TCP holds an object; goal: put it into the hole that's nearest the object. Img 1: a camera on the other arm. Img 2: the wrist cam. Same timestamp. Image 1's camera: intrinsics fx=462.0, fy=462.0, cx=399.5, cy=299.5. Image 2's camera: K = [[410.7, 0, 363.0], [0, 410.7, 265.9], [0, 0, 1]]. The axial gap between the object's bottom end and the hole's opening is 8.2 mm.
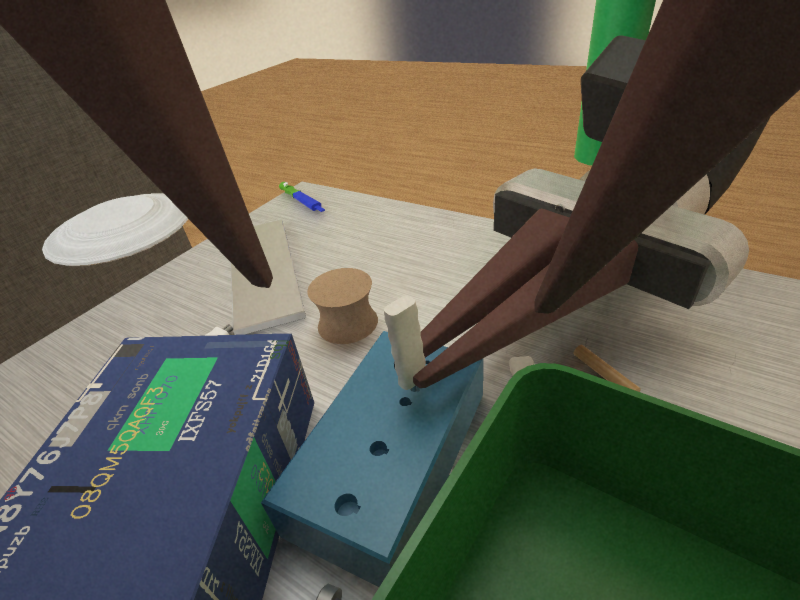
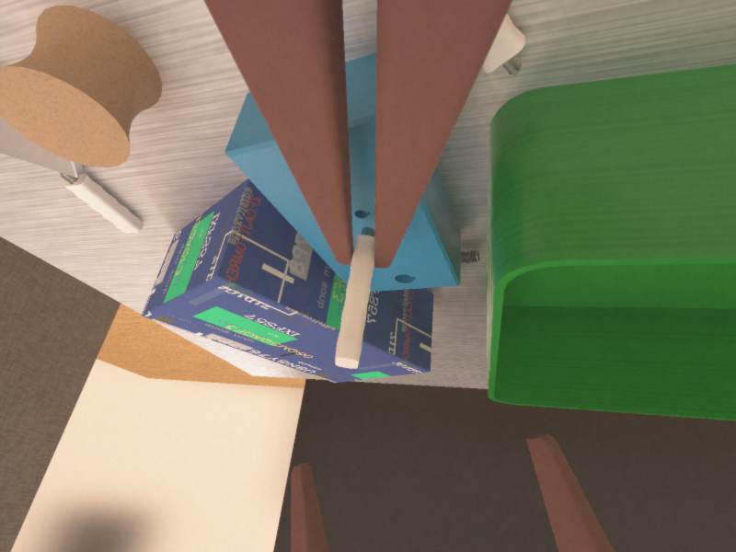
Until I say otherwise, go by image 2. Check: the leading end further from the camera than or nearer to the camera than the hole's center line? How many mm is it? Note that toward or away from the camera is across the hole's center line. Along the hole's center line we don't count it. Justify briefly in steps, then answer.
Image 2: leading end at (368, 230), hole at (361, 214)
Image 1: leading end at (414, 387), hole at (404, 401)
Let g be the gap along the axis, d the offset away from image 2's camera, and s the offset to the right in image 2
s ≈ 3.0 mm
In image 2 it looks 4.6 mm out along the axis: 0.81 g + 0.58 d - 0.01 s = 4.6
In image 1 it looks 4.5 mm across the axis (right is positive): -0.86 d + 0.51 s = 4.5
Solving: g = 8.2 mm, d = -3.5 mm
=> Nearer, 3.5 mm
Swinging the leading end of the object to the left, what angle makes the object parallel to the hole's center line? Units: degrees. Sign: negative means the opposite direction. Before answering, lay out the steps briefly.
Leading end at (368, 230)
30 mm back along its center line: (353, 320)
If it were straight, that would be at (355, 319)
The difference has a component of 1.8 px to the left
At about 3.57 px/mm, that's 1.8 / 3.57 = 0.5 mm
Its rear end leans asin(0.5 / 30) = 1° that way, so its leading end points to the right
=> 1
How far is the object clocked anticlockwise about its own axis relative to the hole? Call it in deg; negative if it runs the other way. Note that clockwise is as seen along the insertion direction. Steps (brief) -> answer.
Across its leading end, its midline runs from (360, 229) to (375, 231)
Matched to the hole, that would run from (361, 231) to (375, 229)
So it's rolled about 26° clockwise
=> -26
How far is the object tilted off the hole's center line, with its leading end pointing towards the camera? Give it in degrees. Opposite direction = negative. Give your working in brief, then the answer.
If it were straight, the object would be seen about 56° from end-on
It's seen about 58° from end-on
Its rear end leans 58 - 56 = 2° further from the camera, so its leading end points nearer to the camera
=> 2
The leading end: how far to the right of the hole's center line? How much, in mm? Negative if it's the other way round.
3.0
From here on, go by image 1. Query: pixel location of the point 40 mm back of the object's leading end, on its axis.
(400, 310)
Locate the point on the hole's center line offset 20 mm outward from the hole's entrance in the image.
(399, 367)
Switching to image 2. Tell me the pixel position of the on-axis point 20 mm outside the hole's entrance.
(353, 266)
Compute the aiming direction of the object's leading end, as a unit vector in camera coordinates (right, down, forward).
[0.14, -0.88, 0.45]
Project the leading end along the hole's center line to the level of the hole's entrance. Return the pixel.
(371, 209)
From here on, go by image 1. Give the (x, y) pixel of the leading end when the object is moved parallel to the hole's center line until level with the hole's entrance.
(416, 401)
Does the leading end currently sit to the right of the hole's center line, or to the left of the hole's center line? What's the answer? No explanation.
Right
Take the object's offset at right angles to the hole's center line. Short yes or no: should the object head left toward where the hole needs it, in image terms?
Yes
